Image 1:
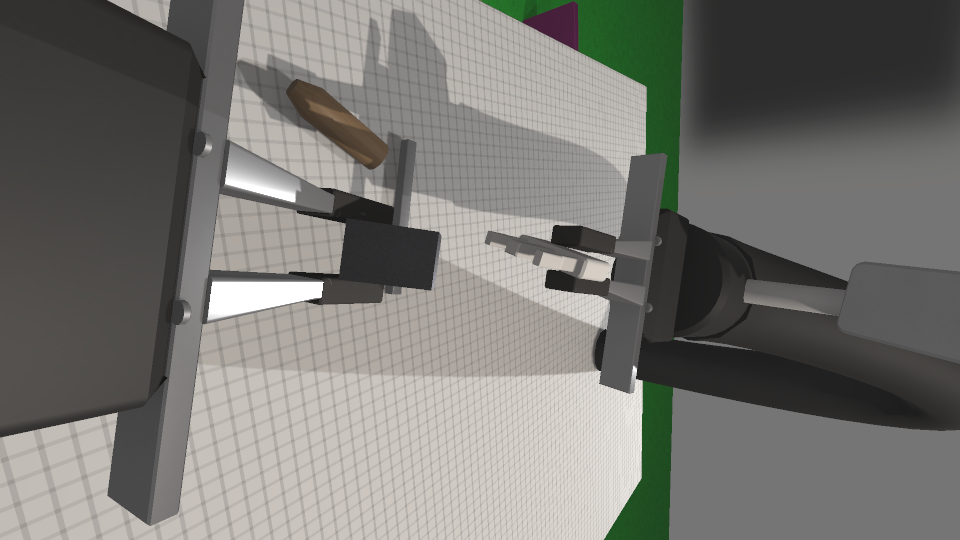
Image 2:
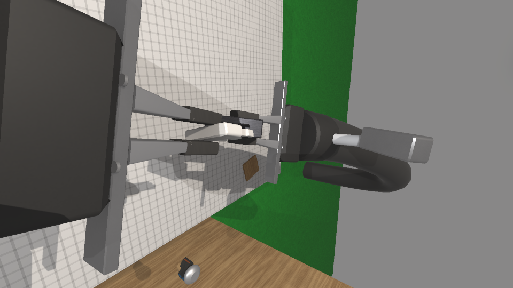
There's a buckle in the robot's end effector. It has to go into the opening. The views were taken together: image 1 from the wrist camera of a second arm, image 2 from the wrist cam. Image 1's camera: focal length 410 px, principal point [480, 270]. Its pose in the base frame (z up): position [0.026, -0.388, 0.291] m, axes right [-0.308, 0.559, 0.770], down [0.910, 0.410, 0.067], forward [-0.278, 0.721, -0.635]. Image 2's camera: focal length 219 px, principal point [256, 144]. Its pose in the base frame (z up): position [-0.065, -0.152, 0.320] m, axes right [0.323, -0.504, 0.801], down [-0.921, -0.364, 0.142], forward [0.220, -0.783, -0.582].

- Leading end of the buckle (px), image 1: [511, 247]
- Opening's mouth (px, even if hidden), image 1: [430, 260]
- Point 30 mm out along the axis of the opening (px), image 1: [509, 270]
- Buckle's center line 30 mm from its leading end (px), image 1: [560, 257]
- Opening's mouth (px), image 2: [231, 126]
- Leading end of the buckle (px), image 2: [238, 136]
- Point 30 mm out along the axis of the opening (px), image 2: [229, 124]
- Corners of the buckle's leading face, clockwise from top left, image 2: [223, 135], [253, 130], [253, 136], [224, 141]
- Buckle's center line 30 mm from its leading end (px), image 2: [213, 133]
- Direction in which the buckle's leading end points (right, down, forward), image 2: [0.48, 0.03, 0.88]
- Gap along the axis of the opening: 27.5 mm
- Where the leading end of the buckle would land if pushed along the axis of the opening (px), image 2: [239, 136]
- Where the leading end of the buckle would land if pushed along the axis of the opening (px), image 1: [435, 236]
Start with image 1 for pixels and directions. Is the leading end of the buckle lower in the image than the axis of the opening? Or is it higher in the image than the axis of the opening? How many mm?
Higher, 8.7 mm
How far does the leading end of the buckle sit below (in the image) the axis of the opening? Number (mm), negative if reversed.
-8.7
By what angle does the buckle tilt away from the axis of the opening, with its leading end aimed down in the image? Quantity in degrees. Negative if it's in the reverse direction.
-1
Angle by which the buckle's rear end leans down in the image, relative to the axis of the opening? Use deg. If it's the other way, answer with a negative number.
1
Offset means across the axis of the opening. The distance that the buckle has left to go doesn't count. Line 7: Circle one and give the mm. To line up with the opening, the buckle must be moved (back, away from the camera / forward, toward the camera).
Back, away from the camera, 7.4 mm
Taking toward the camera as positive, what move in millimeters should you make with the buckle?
-7.4 mm
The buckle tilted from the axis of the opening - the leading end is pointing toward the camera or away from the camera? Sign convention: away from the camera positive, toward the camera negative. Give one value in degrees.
-32
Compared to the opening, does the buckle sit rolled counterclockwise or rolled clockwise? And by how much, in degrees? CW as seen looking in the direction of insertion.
Counterclockwise, 13°
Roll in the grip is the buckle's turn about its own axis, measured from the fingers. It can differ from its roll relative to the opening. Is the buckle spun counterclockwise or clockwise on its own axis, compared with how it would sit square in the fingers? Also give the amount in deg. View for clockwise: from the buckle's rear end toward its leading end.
Counterclockwise, 13°
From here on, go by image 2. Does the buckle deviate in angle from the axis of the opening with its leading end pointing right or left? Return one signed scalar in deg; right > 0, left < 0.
32
